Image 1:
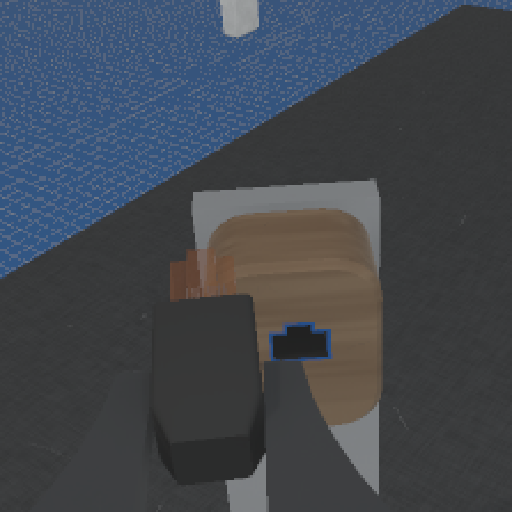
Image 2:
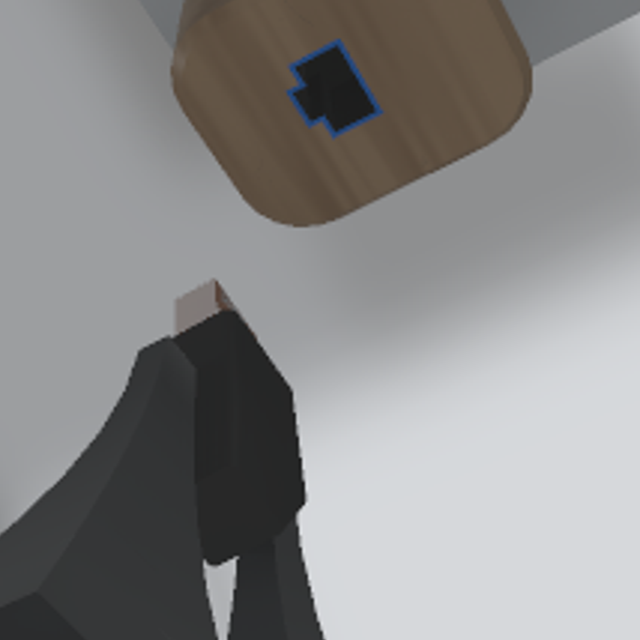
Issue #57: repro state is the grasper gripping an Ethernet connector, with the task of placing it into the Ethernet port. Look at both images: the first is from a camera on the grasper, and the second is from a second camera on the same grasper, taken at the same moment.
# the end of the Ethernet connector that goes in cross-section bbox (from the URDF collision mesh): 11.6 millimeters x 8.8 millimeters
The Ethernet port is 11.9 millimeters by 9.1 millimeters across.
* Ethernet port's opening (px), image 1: [300, 345]
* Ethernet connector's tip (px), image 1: [203, 271]
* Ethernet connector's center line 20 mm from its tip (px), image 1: [207, 347]
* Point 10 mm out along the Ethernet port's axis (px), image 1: [303, 376]
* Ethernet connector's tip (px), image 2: [216, 317]
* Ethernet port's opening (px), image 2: [336, 89]
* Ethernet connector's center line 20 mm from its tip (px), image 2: [218, 395]
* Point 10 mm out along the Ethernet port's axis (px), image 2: [340, 120]
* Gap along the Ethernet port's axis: 13 mm
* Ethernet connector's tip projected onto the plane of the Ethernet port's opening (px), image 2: [219, 266]
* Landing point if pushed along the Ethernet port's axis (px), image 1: [206, 234]
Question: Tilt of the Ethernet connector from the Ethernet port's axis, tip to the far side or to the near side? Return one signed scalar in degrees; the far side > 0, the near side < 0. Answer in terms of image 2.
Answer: 6
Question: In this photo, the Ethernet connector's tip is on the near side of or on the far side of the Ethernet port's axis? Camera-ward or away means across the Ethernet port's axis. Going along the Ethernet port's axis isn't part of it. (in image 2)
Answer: Far side
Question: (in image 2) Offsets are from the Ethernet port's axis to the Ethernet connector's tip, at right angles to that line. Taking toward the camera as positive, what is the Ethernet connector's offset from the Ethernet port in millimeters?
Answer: -30 mm
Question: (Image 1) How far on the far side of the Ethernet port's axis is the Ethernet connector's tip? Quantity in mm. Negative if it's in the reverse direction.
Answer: -29
